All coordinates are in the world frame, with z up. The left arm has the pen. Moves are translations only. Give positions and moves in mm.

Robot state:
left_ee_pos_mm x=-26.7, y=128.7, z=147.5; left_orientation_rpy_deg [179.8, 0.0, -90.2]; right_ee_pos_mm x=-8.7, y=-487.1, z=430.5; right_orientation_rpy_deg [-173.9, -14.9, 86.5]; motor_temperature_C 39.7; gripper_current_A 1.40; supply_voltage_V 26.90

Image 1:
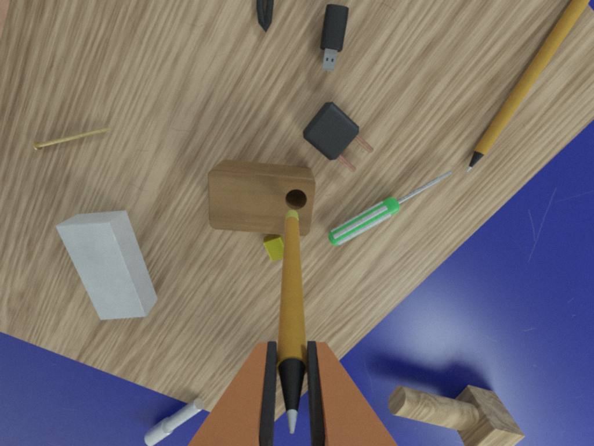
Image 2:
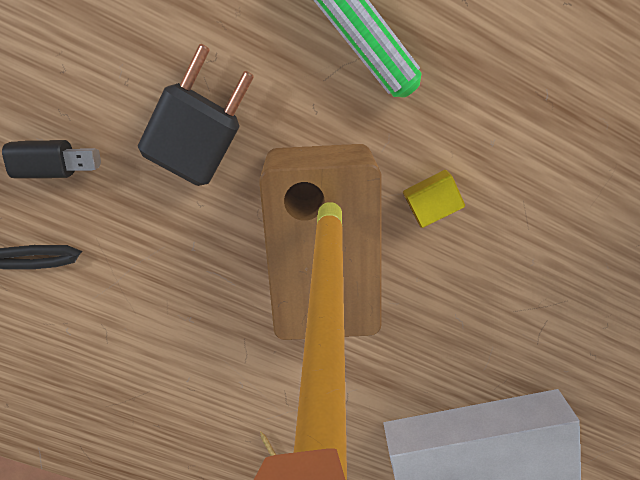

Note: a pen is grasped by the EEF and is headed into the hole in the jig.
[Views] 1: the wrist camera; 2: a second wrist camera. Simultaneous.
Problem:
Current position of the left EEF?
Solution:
x=-26.7, y=128.7, z=147.5
